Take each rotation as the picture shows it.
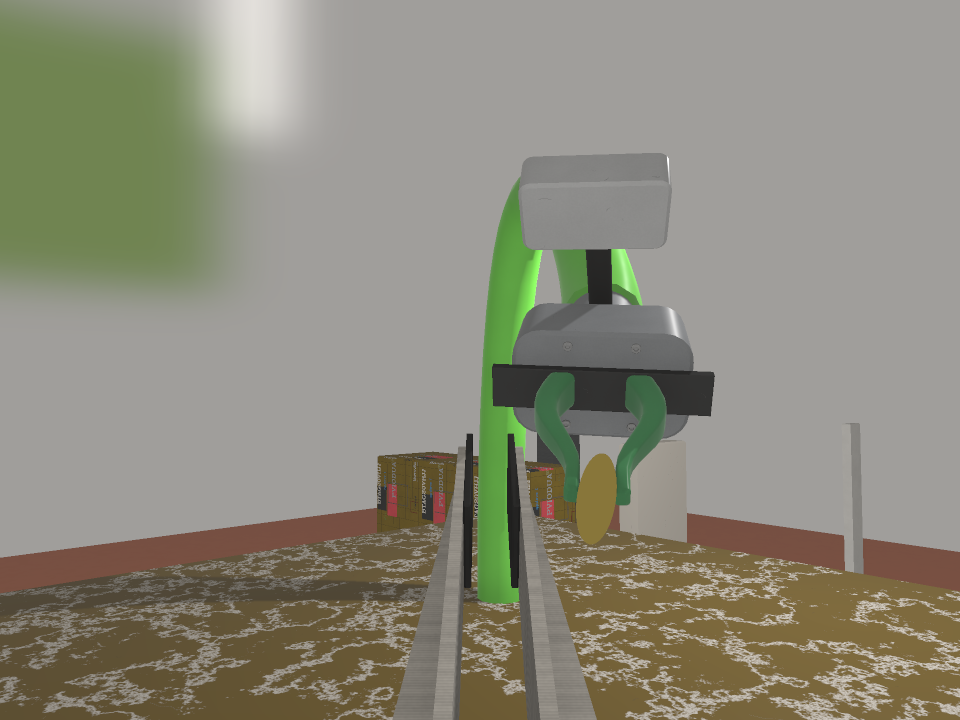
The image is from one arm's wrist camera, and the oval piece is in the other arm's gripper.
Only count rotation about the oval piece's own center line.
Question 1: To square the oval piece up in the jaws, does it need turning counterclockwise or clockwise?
counterclockwise

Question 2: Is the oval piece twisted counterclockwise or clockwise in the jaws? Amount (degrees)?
7° clockwise

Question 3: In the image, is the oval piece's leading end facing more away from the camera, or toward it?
toward
